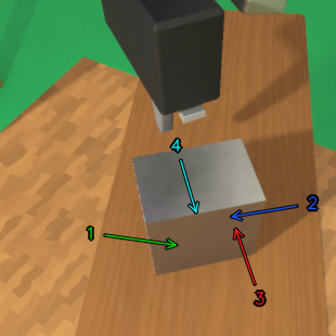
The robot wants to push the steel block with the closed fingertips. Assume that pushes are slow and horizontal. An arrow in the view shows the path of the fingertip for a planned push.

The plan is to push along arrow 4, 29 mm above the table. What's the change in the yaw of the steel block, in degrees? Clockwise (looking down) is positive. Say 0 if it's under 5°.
0
